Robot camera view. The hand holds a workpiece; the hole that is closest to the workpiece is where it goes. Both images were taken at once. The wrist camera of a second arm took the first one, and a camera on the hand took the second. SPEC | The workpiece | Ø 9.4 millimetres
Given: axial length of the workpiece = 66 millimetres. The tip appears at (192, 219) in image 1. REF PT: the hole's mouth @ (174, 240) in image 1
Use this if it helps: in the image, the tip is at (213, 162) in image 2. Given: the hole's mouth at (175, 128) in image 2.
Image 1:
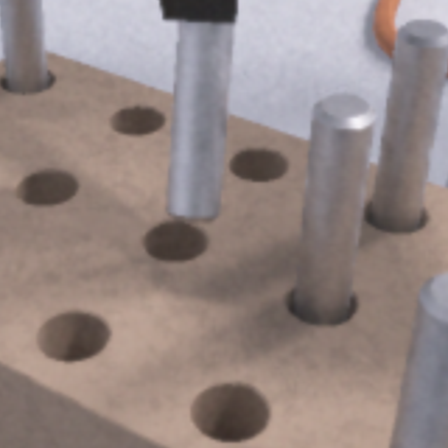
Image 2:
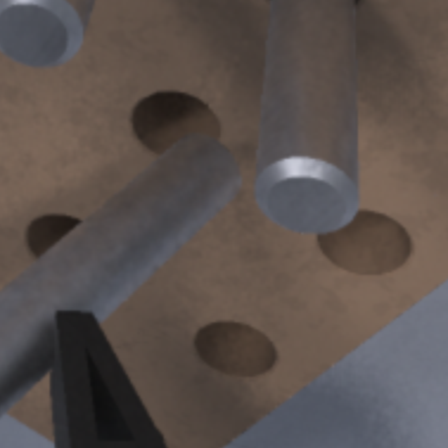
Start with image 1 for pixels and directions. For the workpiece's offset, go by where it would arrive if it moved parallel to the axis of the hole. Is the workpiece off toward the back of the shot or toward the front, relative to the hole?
Toward the front
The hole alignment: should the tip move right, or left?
Left
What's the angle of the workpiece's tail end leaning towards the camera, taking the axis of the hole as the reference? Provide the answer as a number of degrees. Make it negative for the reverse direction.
-27
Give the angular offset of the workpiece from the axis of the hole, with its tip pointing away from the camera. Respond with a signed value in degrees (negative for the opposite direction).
-27
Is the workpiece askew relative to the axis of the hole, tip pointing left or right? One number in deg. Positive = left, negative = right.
+4
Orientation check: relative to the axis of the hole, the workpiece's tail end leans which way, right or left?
Right
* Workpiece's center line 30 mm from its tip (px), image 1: (205, 42)
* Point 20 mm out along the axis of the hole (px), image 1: (175, 148)
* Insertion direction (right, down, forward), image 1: [-0.01, 0.78, 0.63]
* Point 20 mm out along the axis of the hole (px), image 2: (155, 235)
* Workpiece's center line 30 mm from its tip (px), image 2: (63, 295)
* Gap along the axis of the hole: 9.2 mm
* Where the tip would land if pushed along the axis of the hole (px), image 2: (219, 115)
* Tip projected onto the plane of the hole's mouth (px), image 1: (191, 260)
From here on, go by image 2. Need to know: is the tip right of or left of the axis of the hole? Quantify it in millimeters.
Right, 5.5 mm
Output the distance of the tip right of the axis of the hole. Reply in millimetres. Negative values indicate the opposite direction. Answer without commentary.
+5.5
